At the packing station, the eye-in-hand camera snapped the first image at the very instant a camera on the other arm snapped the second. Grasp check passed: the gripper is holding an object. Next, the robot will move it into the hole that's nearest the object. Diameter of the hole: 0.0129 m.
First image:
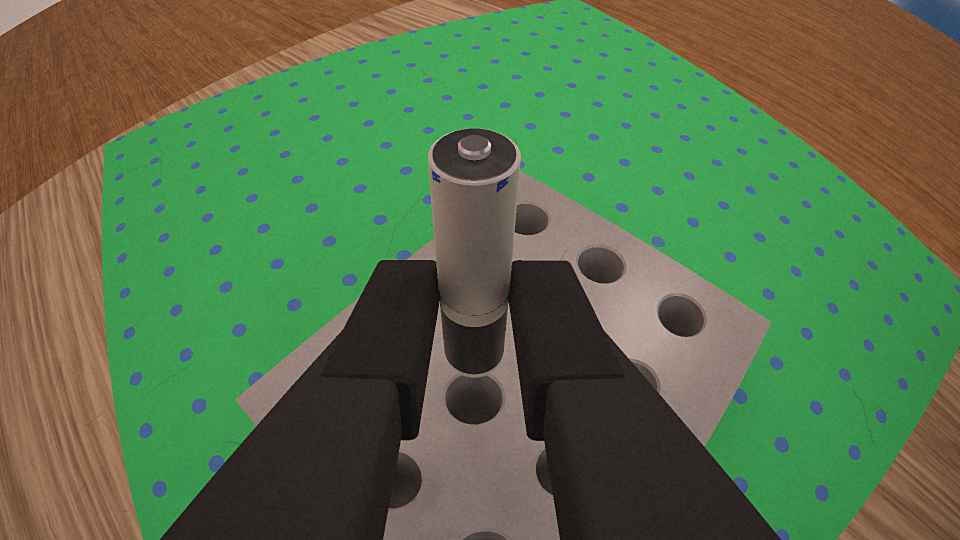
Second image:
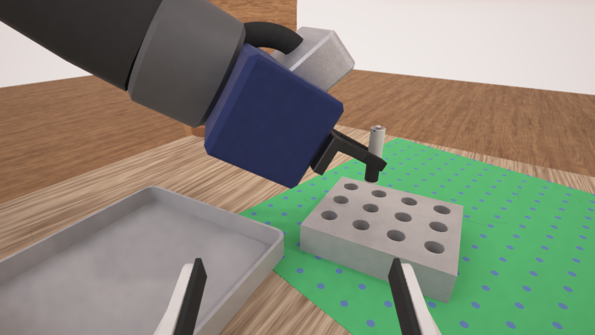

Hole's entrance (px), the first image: [473, 396]
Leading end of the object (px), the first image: [474, 352]
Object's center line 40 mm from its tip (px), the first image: [474, 179]
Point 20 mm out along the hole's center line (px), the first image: [473, 352]
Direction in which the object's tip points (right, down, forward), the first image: [-0.01, 0.63, 0.77]
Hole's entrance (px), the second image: [370, 207]
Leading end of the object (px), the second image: [370, 181]
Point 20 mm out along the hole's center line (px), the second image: [373, 186]
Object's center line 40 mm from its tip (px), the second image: [377, 132]
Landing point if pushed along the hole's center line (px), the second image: [367, 208]
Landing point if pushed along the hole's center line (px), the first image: [474, 409]
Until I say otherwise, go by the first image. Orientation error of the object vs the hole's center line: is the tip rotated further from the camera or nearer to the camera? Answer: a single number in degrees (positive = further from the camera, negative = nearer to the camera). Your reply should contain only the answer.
0
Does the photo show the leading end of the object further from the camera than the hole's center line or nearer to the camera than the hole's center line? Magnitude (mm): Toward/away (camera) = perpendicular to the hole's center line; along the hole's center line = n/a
Nearer, 3.1 mm
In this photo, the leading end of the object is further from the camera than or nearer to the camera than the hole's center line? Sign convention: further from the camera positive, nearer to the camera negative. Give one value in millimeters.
-3.1
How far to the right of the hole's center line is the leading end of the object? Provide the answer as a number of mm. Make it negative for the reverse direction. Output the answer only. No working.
+0.1
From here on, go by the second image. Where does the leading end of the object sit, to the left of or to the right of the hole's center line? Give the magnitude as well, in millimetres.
Left, 2.6 mm
